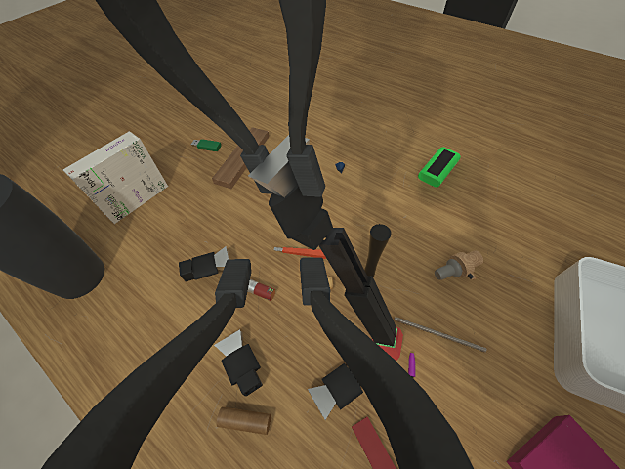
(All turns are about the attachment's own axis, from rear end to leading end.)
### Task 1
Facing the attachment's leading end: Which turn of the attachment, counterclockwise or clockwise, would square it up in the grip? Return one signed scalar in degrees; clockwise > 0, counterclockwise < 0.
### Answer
+20

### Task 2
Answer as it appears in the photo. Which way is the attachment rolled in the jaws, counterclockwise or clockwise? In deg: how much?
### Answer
20 deg clockwise
